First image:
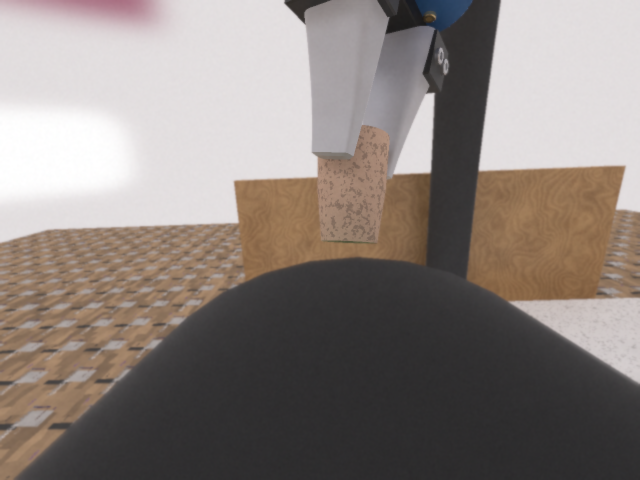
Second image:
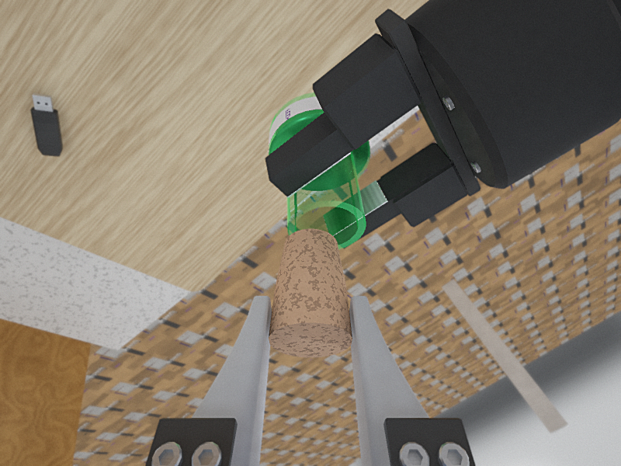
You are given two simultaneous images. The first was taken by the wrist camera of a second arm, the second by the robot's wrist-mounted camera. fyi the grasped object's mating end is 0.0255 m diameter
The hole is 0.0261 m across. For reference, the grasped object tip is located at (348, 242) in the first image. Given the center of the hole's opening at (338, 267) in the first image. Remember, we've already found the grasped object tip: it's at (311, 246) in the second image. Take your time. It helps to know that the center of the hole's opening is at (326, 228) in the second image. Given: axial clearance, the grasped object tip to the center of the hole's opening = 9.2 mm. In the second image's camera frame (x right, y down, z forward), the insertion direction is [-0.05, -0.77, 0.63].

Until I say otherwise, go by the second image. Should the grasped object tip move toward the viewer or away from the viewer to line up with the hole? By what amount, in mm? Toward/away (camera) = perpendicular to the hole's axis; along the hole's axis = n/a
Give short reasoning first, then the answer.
The second image: tip at (311, 246), hole at (326, 228)
The first image: tip at (348, 242), hole at (338, 267)
Let g be the gap along the axis, d the offset away from the second image's camera, and s the offset to the right in the second image
s ≈ -6.9 mm
In the second image it looks 6.4 mm out along the axis: 0.77 g + 0.64 d + 0.02 s = 6.4
In the first image it looks 4.0 mm across the axis (right is positive): -0.88 d - 0.48 s = 4.0
Solving: g = 9.1 mm, d = -0.8 mm
Answer: Away, 0.8 mm
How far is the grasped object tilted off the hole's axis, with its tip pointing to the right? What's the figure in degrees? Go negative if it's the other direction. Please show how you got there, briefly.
Tip at (311, 246)
30 mm back along its center line: (310, 315)
If it were straight, that would be at (315, 316)
The difference has a component of 4.7 px to the left
At about 2.95 px/mm, that's 4.7 / 2.95 = 1.6 mm
Its back end leans asin(1.6 / 30) = 3° that way, so its tip points to the right
Answer: 3
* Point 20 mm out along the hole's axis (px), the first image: (338, 211)
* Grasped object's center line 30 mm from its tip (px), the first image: (352, 163)
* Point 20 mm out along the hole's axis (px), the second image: (330, 269)
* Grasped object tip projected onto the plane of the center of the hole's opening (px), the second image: (309, 228)
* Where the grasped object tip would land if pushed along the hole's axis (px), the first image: (348, 266)
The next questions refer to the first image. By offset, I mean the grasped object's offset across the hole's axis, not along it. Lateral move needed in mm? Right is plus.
-3.9 mm
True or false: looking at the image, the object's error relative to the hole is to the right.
True
